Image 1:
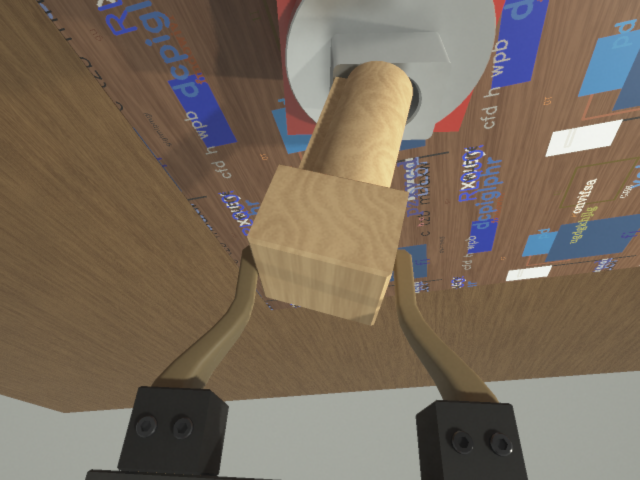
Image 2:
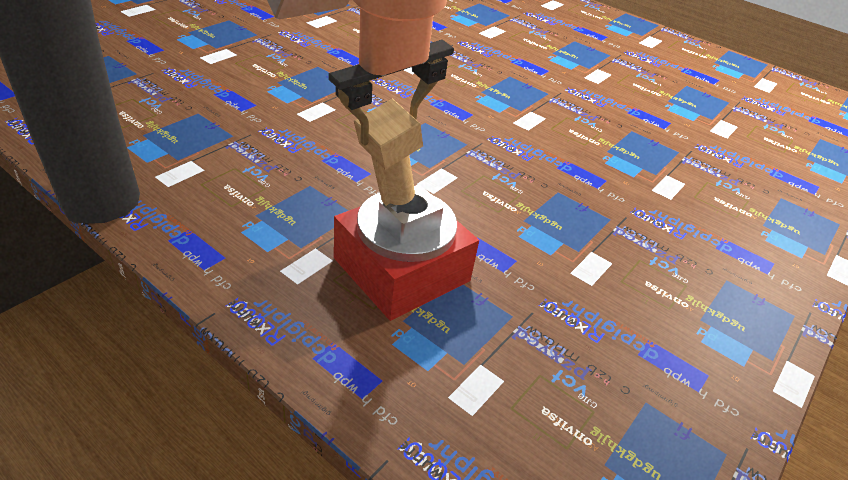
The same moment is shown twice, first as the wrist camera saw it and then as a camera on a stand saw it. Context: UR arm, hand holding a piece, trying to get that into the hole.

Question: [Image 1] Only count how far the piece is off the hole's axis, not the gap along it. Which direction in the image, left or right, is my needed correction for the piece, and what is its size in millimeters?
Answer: Right, 2 mm
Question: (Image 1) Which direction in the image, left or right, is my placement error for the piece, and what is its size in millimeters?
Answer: Left, 2 mm
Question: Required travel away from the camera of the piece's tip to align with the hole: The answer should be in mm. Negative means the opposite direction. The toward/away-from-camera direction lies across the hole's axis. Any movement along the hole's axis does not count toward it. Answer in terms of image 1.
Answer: 12
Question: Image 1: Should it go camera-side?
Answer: No.
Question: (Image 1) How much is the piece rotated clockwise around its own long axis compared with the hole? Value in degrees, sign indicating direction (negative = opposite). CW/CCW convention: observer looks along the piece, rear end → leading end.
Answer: 0
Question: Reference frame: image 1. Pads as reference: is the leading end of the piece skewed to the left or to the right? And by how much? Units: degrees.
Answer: 14° right
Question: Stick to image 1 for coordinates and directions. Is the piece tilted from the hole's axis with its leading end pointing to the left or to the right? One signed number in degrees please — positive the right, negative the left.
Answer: 18
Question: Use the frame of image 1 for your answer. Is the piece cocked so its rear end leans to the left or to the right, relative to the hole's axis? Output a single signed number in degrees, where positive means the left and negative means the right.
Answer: 18
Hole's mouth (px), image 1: (386, 105)
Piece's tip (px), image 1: (378, 91)
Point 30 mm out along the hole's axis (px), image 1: (395, 152)
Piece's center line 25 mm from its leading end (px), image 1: (364, 134)
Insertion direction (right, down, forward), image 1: [-0.01, -0.81, 0.58]
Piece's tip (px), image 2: (399, 193)
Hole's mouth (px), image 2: (411, 203)
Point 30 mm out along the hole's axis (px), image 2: (414, 176)
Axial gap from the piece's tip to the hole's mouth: 6 mm
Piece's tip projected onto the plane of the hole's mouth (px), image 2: (399, 198)
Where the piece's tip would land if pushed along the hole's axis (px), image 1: (376, 82)
